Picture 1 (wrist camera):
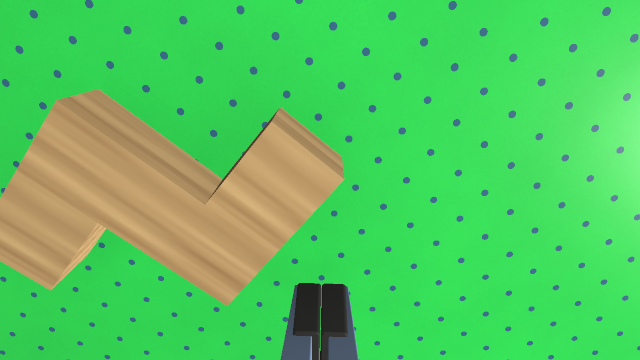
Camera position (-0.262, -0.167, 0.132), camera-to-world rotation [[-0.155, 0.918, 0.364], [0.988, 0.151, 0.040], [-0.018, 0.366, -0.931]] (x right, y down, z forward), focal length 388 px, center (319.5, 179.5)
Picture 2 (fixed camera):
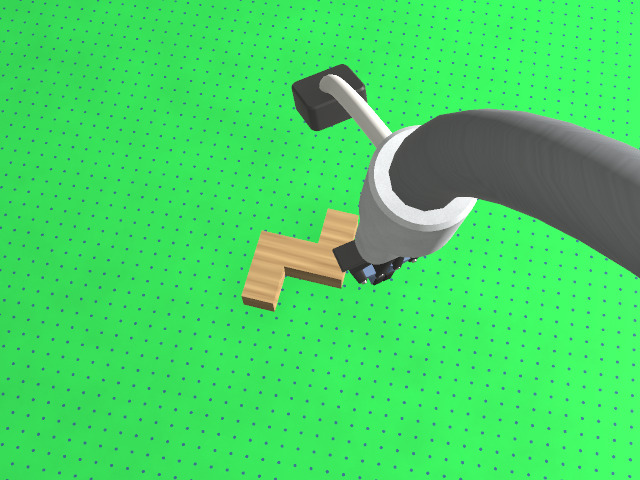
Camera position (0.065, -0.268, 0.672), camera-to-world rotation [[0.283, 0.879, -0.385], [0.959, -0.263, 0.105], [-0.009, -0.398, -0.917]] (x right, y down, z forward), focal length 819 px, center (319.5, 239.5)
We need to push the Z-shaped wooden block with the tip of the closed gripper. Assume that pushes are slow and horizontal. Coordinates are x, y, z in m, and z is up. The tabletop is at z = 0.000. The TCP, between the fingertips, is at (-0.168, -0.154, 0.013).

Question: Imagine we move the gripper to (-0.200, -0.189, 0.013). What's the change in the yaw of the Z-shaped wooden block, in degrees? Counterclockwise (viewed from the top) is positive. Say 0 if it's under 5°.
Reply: 14

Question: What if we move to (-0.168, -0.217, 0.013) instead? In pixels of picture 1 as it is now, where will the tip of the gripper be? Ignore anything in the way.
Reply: (149, 276)

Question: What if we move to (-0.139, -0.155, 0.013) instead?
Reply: (307, 358)

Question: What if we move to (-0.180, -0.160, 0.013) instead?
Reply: (310, 272)

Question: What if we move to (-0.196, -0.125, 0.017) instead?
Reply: (417, 254)
